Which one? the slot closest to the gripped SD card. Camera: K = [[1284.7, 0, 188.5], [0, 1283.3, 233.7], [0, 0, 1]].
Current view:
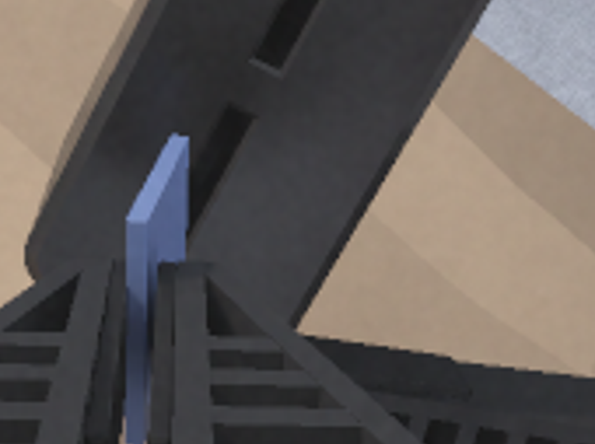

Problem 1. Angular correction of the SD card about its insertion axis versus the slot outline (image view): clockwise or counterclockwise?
clockwise
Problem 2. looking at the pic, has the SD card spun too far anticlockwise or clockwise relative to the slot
anticlockwise
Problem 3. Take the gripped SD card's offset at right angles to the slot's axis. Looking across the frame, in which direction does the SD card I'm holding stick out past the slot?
To the left.
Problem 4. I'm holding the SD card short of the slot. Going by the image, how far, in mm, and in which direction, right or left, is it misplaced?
2.0 mm, left
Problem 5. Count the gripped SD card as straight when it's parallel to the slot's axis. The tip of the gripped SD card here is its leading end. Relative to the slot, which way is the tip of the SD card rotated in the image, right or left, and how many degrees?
Right, 7 degrees
